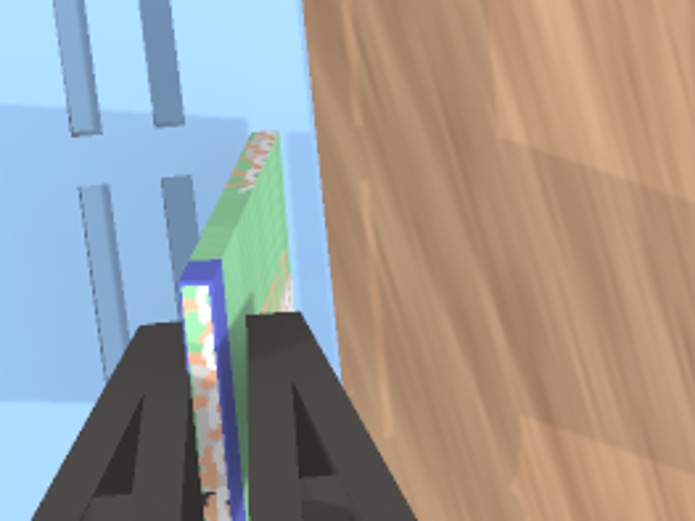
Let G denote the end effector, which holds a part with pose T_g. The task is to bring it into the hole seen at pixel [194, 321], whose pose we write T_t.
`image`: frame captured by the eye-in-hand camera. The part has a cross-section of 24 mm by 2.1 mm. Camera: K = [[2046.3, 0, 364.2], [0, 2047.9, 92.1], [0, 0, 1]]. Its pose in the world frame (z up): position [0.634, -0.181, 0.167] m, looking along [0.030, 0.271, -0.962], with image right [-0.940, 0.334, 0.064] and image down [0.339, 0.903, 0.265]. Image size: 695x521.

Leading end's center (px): [278, 278]
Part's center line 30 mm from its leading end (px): [216, 447]
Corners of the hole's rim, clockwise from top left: [160, 178], [191, 174], [226, 459], [196, 462]
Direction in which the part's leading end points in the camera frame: [0.09, -0.27, 0.96]
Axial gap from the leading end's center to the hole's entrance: 2.3 mm
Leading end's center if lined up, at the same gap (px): [193, 332]
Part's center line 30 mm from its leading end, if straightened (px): [289, 443]
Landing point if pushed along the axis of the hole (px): [277, 267]

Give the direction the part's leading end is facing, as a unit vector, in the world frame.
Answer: [-0.15, 0.04, -0.99]

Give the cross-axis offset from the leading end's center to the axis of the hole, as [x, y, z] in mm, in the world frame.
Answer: [7.8, 1.9, 0.0]

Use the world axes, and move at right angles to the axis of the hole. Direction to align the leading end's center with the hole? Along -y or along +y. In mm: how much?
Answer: +y, 1.9 mm

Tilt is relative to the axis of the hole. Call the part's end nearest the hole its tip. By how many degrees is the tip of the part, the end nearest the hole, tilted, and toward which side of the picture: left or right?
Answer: 9° to the right

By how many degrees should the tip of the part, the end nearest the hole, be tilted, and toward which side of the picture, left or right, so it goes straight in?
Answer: 9° to the left

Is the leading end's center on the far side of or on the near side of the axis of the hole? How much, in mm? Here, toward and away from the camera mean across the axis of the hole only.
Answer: Near side, 4.4 mm

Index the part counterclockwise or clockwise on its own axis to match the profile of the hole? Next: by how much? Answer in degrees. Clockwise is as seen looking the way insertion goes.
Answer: Counterclockwise, 1°

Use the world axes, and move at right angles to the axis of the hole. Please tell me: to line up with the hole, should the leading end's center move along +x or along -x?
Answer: +x

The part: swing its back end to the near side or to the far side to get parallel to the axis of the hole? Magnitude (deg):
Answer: Near side, 1°
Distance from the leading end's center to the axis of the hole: 8.0 mm
